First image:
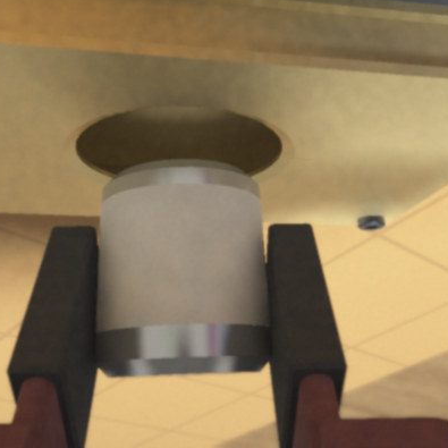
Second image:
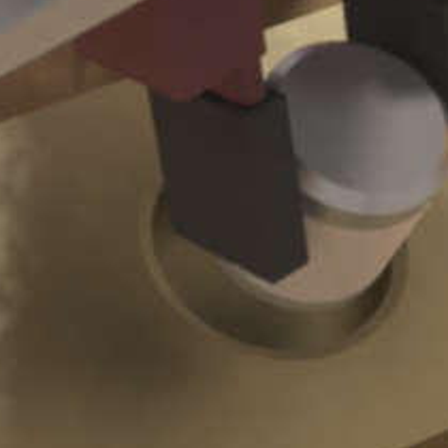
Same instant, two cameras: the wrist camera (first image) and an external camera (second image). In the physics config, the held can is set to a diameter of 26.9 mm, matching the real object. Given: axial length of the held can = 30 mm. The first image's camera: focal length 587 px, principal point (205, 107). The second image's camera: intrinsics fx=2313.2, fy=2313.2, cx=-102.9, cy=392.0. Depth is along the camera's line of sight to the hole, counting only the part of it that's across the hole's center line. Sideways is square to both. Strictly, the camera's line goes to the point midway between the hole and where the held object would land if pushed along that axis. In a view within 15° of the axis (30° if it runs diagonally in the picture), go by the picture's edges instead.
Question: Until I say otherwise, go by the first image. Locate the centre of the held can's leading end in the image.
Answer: (180, 182)
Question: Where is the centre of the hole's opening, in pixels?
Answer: (179, 158)
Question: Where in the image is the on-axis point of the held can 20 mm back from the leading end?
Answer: (183, 303)
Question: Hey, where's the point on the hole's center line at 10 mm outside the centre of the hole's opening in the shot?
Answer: (179, 214)
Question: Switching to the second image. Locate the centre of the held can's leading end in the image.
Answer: (290, 233)
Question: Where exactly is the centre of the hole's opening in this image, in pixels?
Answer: (274, 238)
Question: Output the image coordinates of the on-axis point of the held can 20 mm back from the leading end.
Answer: (335, 159)
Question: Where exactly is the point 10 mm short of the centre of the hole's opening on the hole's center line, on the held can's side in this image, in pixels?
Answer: (293, 201)
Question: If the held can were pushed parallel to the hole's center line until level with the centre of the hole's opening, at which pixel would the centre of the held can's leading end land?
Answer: (283, 247)
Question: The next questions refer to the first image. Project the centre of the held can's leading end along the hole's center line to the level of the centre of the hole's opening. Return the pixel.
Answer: (181, 161)
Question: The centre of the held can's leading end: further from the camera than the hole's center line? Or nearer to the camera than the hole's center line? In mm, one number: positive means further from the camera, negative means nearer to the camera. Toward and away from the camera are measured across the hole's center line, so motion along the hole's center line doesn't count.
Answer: 1.8
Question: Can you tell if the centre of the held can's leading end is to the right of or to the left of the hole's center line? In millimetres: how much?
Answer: right, 0.3 mm
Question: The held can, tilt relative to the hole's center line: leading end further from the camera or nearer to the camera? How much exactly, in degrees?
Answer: nearer, 2°
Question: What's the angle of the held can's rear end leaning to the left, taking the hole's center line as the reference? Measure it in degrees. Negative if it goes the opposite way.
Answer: -1
